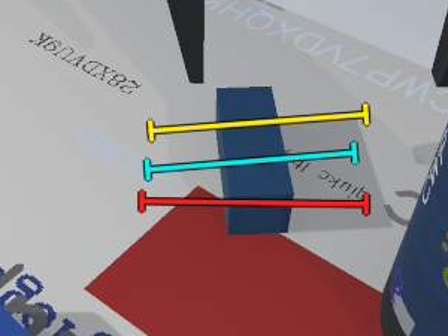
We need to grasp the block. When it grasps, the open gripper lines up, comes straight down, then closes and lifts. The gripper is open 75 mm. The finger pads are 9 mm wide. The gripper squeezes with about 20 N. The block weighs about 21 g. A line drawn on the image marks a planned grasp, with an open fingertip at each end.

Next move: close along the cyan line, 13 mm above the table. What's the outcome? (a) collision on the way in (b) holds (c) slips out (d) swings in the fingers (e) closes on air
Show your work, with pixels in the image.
Open fingertips: [147, 169] and [354, 152]
Way in: clear.
The fingers overlap it by 7 mm from their tips.
Width at the pads: 21 mm
Once gripped, the pads press on it head-on.
Weight: about 21 g
Center of mass: [250, 157], 5 mm horizontally from the middle of where it's gripped
The pads can hold that.
Answer: b
